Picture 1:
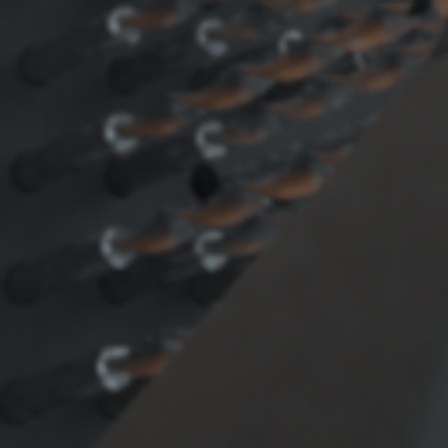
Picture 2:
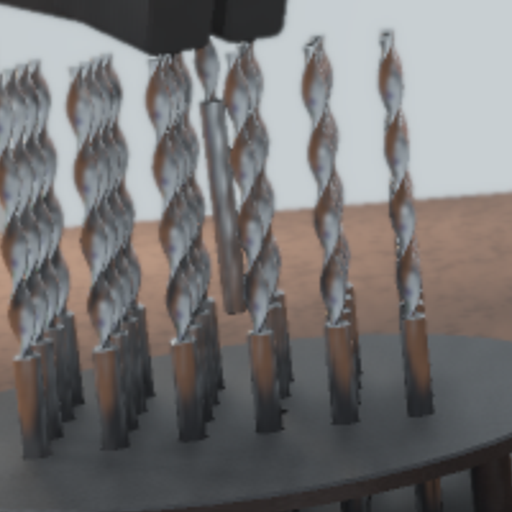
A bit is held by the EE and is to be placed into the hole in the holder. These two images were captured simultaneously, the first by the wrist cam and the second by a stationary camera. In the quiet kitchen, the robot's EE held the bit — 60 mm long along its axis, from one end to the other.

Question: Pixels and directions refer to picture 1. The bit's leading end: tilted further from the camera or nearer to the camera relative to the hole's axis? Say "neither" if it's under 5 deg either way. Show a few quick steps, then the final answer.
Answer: If it were straight, the bit would be seen about 42° from end-on
It's seen about 43° from end-on
Its back end leans 43 - 42 = 1° further from the camera, so its leading end points nearer to the camera
=> neither
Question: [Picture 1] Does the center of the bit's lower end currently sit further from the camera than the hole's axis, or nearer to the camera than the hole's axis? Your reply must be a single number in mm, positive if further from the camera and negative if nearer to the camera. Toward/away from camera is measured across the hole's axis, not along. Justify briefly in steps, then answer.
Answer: Picture 1: leading end at (233, 186), hole at (204, 183)
Picture 2: leading end at (236, 312), hole at (273, 412)
Let g be the gap along the axis, d the offset away from picture 1's camera, and s the offset downward in picture 1
s ≈ 1.2 mm
In picture 1 it looks 2.0 mm out along the axis: 0.67 g + 0.75 d = 2.0
In picture 2 it looks 13.0 mm out along the axis: 0.98 g - 0.21 d - 0.06 s = 13.0
Solving: g = 11.7 mm, d = -7.8 mm
=> -7.8
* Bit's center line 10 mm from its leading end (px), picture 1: (317, 156)
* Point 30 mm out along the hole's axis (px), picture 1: (446, 86)
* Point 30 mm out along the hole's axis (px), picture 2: (249, 171)
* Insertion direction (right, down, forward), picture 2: [0.08, 0.99, 0.10]
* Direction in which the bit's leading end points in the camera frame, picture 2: [0.09, 0.99, 0.12]
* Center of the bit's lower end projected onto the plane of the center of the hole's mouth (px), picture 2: (246, 403)
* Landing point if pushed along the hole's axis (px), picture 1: (139, 223)
